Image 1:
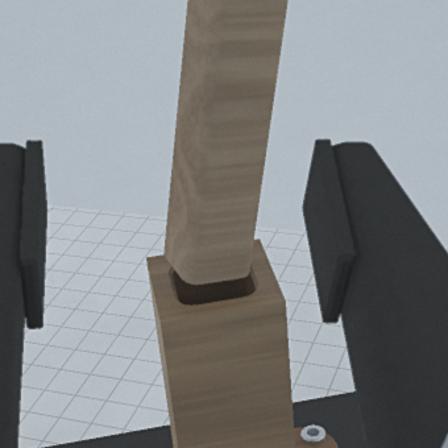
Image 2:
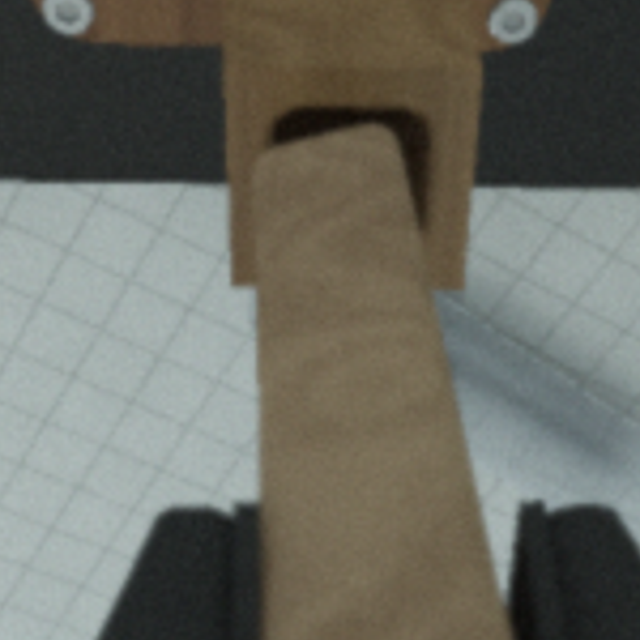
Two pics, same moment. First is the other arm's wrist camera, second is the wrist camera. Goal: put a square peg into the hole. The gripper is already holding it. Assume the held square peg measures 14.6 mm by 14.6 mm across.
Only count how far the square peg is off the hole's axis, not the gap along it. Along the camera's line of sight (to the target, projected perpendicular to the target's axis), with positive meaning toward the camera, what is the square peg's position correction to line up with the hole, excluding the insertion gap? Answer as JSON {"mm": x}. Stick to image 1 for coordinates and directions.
{"mm": 1.3}
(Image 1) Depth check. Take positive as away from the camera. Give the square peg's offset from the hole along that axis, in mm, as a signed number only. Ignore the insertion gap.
+1.3
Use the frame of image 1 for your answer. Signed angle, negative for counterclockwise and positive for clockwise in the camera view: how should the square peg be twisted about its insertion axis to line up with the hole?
15°
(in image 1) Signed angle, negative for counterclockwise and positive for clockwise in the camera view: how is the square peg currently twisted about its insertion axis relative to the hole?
-15°
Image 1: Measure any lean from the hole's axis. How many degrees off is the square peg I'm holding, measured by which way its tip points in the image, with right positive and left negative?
-11°
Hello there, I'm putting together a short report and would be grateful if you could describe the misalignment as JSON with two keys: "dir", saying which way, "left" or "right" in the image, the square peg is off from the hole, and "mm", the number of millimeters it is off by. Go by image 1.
{"dir": "left", "mm": 1.1}
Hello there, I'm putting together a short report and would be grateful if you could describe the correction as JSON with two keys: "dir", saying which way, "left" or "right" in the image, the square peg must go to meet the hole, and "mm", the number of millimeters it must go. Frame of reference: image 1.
{"dir": "right", "mm": 1.1}
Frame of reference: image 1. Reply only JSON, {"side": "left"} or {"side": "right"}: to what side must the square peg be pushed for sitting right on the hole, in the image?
{"side": "right"}
